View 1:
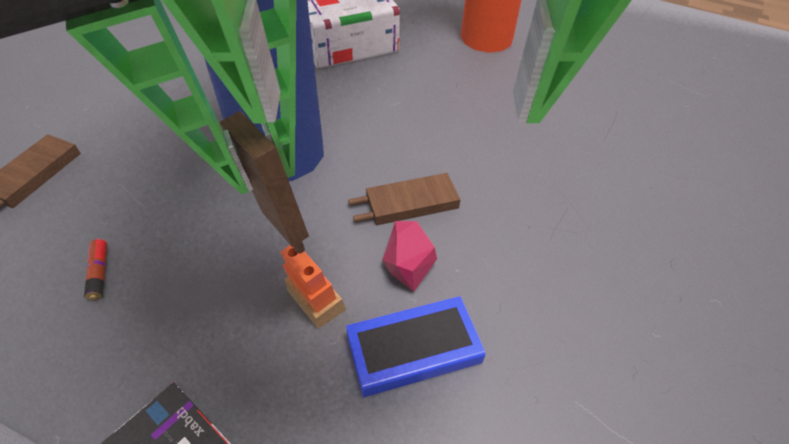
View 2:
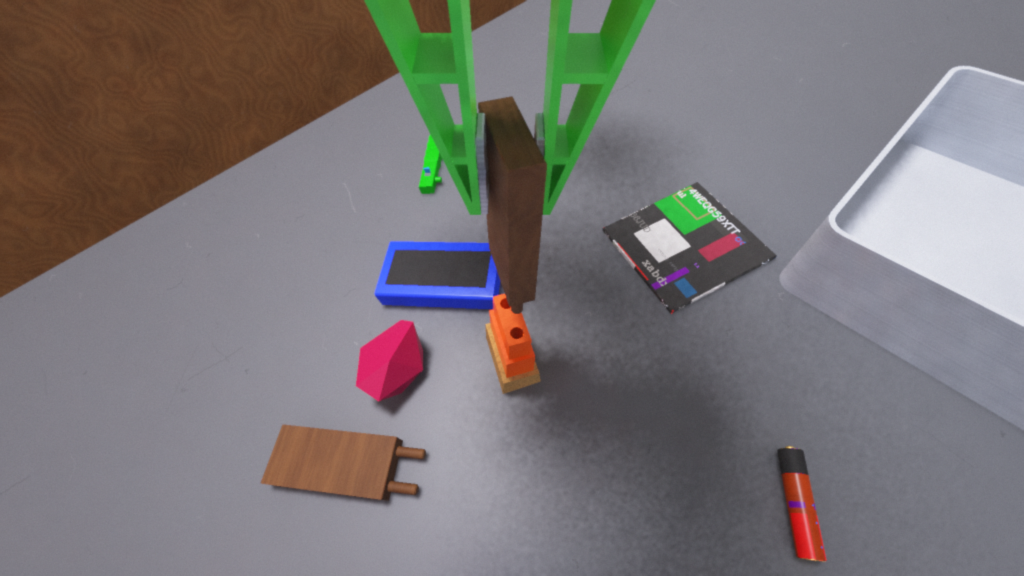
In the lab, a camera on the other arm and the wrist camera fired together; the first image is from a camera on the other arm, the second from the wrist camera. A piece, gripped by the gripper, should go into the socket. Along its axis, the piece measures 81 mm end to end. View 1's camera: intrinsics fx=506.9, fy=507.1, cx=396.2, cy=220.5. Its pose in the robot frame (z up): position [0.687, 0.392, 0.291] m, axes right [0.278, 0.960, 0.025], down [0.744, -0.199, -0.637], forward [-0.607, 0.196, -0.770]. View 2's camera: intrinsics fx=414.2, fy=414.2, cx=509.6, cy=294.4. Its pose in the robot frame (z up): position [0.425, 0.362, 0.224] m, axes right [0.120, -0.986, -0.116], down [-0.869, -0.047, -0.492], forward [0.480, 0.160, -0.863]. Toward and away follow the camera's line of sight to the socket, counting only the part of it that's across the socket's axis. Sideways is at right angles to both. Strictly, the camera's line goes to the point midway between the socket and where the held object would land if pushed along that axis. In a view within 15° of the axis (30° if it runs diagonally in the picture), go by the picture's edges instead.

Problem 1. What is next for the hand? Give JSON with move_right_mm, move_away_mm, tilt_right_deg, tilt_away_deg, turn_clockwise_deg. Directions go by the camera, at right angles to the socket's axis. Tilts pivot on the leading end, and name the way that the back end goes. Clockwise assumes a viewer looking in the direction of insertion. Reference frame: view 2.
{"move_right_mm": 0.2, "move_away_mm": 0.1, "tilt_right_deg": 0, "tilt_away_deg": 0, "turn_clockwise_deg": 0}

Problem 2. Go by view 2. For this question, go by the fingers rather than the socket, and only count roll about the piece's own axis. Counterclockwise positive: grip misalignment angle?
+17°

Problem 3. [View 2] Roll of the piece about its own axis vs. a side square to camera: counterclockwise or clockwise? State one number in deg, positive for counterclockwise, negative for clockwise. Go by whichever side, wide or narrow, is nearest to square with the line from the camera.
17
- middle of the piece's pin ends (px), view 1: (292, 240)
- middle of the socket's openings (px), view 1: (300, 261)
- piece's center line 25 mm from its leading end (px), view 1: (280, 213)
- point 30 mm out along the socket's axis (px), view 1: (288, 232)
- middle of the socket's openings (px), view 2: (511, 317)
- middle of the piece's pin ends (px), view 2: (511, 293)
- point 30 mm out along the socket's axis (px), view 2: (511, 283)
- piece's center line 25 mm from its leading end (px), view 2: (511, 258)
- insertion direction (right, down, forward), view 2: [0.00, 0.53, 0.85]
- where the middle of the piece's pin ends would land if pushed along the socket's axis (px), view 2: (511, 317)
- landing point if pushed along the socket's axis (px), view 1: (301, 261)
